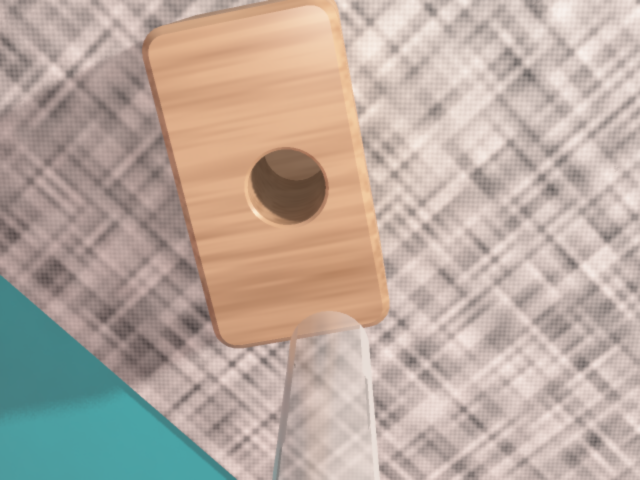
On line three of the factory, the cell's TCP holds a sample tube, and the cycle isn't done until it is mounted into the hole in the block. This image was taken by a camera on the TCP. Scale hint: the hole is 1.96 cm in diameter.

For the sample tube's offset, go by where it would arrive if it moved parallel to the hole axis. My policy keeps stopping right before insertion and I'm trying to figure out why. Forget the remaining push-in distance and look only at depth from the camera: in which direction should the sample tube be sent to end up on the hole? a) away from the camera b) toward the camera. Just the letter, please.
b
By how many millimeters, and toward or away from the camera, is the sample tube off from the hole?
29.0 mm away from the camera.
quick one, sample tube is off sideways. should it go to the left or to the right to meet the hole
to the left
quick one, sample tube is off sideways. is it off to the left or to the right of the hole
to the right
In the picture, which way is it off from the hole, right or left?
right
